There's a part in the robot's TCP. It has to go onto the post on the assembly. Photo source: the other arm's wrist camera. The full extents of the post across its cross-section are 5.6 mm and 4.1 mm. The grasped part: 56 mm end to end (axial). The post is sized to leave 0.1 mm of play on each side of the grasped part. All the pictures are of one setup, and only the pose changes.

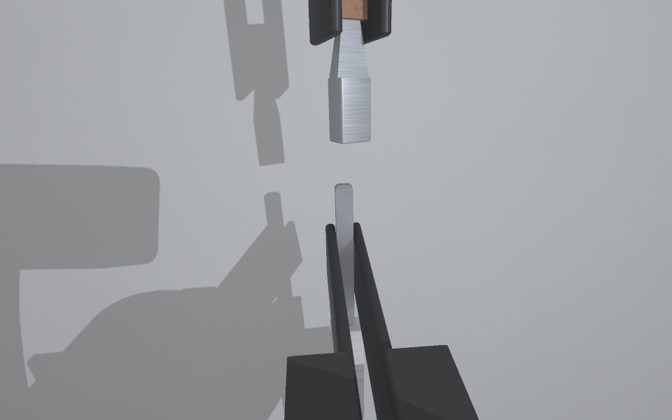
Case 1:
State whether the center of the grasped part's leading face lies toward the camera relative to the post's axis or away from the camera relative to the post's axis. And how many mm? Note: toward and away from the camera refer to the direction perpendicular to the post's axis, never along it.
toward, 0.3 mm

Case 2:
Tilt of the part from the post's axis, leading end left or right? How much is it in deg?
0°

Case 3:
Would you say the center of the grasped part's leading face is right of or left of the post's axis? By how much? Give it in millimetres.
right, 2.3 mm

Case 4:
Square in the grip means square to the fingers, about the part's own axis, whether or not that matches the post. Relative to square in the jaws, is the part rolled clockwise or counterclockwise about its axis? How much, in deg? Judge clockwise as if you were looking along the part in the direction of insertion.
counterclockwise, 9°

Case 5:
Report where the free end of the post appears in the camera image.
(343, 184)

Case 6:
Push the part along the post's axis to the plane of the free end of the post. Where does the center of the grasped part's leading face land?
(350, 184)

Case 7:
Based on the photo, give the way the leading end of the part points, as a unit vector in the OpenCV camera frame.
[0.03, 0.95, 0.32]

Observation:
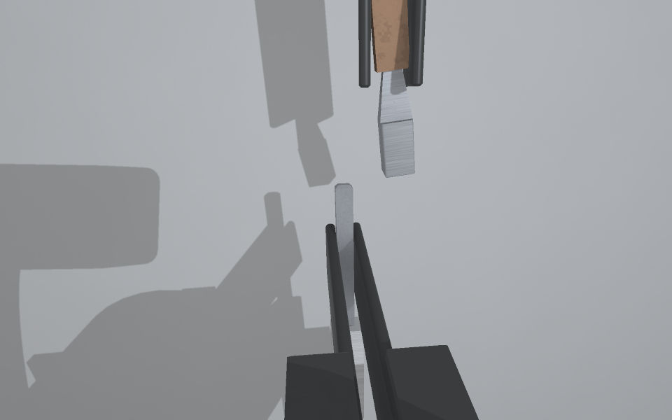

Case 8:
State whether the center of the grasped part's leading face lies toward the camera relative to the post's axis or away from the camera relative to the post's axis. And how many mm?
away, 12.5 mm

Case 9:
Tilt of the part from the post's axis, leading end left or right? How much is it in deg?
right, 5°

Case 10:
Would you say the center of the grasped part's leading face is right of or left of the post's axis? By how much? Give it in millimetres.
right, 18.2 mm

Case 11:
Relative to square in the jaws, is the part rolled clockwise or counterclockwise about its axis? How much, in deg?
counterclockwise, 7°

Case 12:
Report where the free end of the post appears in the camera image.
(343, 184)

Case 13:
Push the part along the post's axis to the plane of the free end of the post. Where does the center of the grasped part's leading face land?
(397, 175)

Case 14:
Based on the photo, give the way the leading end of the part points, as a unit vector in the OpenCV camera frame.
[0.13, 0.88, 0.46]

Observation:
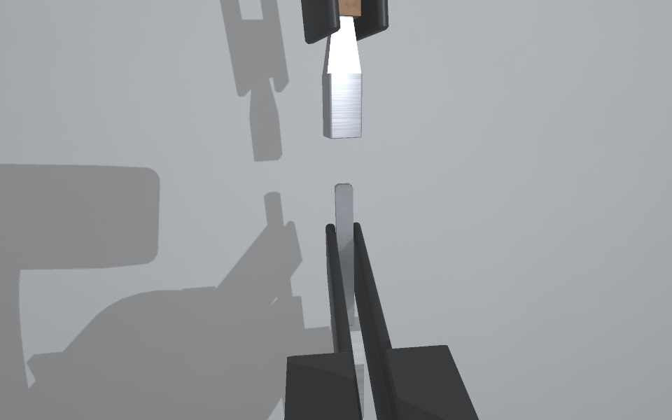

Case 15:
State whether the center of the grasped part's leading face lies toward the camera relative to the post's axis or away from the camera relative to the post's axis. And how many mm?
away, 1.2 mm

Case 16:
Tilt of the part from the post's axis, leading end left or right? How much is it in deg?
left, 1°

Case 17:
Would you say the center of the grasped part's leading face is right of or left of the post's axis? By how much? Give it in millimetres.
left, 0.2 mm

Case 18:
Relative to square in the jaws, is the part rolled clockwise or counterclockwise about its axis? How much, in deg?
clockwise, 4°

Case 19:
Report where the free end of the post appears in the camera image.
(343, 184)

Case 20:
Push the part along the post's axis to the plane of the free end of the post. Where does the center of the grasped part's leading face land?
(343, 183)

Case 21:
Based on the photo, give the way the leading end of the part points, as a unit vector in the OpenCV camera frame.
[0.01, 0.95, 0.30]
